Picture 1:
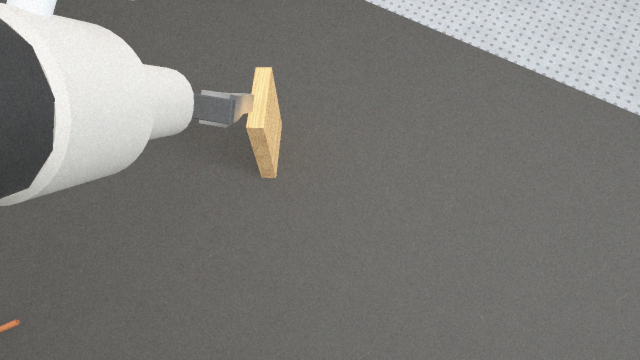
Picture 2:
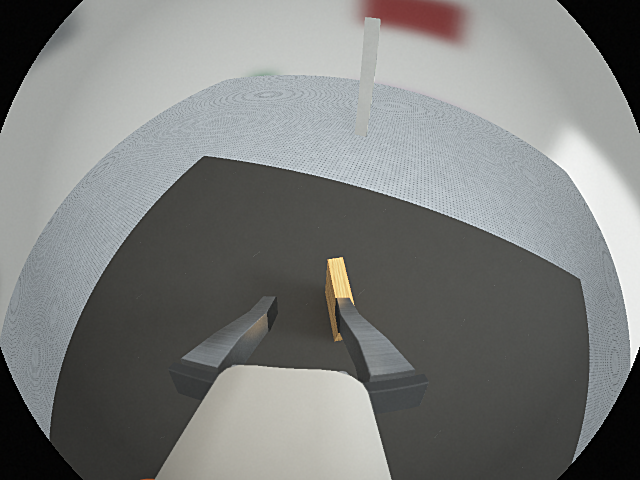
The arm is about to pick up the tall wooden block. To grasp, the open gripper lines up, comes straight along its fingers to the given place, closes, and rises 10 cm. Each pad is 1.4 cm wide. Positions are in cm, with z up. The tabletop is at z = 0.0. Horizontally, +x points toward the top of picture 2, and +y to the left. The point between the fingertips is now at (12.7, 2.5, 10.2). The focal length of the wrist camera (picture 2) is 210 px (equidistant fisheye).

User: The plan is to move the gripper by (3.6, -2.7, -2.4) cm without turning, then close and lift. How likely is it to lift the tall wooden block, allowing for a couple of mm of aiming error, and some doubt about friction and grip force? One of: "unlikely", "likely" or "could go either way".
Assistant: likely

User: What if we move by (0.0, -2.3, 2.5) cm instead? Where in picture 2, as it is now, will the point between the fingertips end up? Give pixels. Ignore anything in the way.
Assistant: (339, 295)

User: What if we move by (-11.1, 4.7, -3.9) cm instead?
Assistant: (252, 430)

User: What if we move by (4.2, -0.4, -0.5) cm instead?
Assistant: (312, 261)

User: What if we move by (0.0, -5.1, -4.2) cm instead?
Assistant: (362, 317)

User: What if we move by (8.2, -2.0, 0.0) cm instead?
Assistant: (330, 222)

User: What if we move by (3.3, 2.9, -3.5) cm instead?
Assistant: (279, 283)

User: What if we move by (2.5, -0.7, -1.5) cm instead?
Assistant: (316, 283)

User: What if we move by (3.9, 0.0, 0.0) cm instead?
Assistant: (307, 261)
